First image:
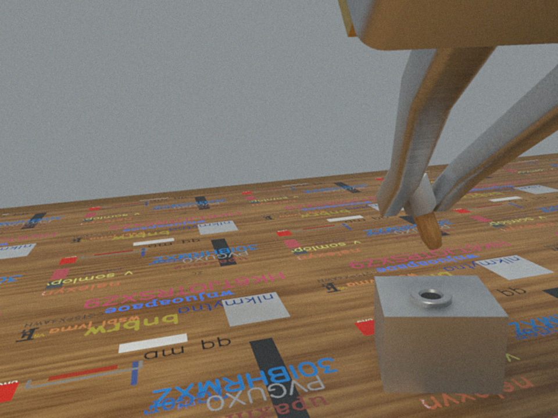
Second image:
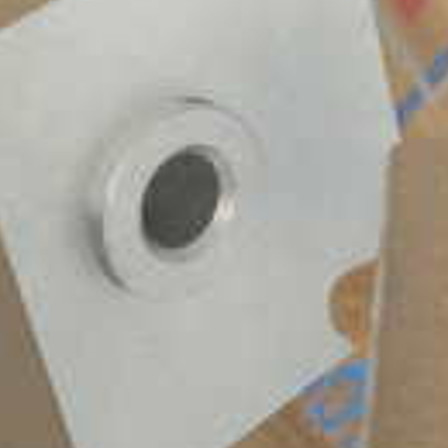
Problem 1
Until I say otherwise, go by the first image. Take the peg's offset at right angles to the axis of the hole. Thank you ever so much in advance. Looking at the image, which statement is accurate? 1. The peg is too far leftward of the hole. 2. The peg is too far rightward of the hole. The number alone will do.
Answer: 2
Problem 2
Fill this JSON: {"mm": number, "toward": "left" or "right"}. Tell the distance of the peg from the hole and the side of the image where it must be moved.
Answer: {"mm": 1.1, "toward": "left"}
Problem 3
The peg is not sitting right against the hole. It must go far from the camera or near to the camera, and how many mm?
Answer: Far from the camera, by 2.1 mm.
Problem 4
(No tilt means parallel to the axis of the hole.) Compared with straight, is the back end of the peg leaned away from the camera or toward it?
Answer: Toward the camera
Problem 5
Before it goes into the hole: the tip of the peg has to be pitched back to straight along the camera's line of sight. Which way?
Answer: Toward the lens
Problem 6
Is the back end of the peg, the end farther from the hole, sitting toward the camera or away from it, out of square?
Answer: Toward the camera
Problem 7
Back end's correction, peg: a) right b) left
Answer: a
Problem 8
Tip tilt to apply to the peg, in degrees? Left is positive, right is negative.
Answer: +18°
